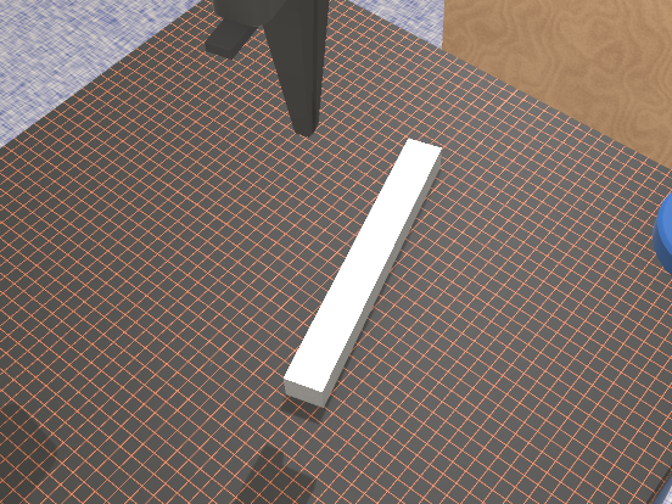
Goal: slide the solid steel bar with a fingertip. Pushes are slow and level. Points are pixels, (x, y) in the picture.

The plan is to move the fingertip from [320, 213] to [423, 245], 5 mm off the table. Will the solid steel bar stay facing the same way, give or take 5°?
No.
